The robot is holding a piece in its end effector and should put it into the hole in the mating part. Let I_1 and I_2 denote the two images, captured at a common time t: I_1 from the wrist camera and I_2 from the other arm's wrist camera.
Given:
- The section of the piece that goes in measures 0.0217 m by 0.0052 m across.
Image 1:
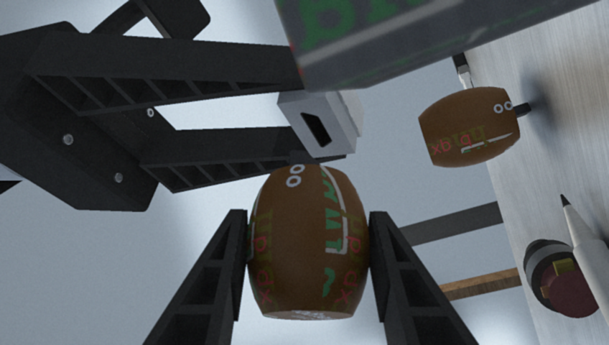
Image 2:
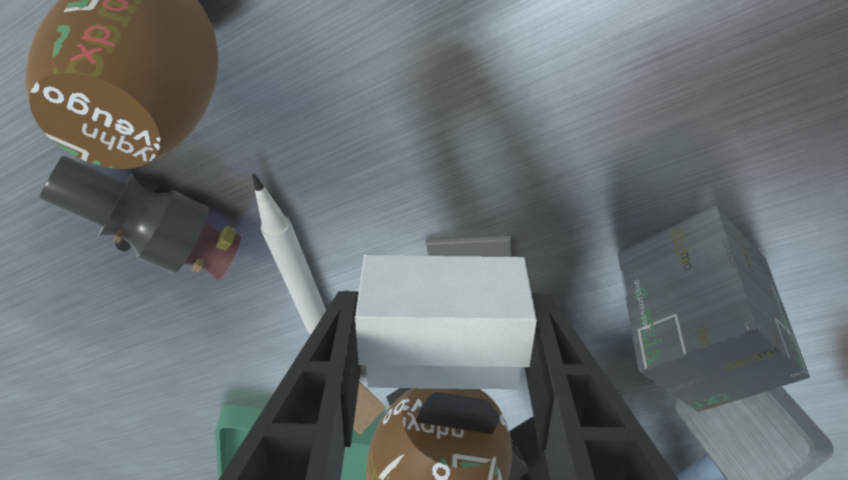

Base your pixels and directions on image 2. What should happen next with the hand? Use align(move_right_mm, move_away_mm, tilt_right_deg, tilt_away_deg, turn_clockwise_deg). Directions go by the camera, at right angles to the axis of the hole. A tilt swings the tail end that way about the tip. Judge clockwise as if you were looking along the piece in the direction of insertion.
align(-5.6, -1.4, 11, -3, 2)
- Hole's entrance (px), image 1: x=318, y=130
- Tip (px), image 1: x=308, y=160
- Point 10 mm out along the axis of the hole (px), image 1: x=314, y=151
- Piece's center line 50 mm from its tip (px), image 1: x=307, y=303
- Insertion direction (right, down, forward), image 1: [0.14, -0.85, 0.51]
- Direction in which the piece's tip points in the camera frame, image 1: [0.01, -0.93, 0.38]
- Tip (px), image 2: x=461, y=403
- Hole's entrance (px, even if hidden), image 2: x=442, y=358
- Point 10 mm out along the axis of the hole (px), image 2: x=441, y=385
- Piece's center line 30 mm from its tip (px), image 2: x=438, y=462
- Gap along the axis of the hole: 18.0 mm
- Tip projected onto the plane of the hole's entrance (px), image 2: x=464, y=356
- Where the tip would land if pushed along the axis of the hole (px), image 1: x=315, y=120
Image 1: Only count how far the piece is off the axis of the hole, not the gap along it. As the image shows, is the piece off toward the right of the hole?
No
